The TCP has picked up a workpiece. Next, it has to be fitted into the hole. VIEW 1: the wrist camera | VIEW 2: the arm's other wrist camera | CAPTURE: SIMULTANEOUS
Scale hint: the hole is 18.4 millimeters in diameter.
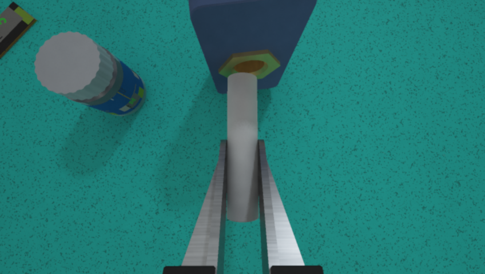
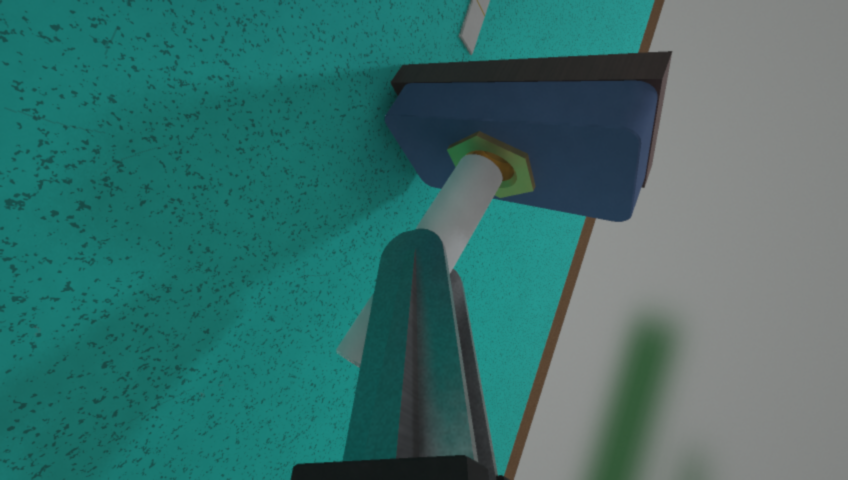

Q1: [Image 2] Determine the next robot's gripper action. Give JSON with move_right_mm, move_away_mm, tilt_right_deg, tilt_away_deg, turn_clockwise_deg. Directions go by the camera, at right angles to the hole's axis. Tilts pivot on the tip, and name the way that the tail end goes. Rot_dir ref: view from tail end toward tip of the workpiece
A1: {"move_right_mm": 2.8, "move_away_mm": 4.4, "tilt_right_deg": 3, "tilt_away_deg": 6, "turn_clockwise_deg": 0}
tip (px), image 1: (242, 79)
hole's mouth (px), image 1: (249, 69)
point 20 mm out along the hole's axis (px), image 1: (254, 101)
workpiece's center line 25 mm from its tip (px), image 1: (242, 119)
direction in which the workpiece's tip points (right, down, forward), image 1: [0.00, -0.99, 0.12]
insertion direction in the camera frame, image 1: [-0.13, -0.99, 0.11]
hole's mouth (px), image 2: (489, 170)
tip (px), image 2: (480, 172)
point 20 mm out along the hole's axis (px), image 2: (468, 211)
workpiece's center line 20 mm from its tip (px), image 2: (456, 211)
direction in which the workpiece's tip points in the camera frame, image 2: [0.49, -0.78, 0.40]
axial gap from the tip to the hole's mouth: 5.3 mm
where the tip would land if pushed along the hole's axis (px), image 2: (486, 161)
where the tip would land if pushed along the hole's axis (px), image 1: (241, 70)

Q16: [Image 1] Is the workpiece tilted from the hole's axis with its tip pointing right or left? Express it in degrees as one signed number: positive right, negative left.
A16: 7.0

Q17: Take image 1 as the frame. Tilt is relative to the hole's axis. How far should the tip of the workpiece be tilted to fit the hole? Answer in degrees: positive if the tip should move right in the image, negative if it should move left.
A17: -7.0°

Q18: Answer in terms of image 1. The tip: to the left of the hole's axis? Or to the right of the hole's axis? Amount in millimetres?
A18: 5.2 mm left

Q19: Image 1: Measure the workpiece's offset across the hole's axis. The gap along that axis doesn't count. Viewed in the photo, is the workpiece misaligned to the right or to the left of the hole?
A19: Left
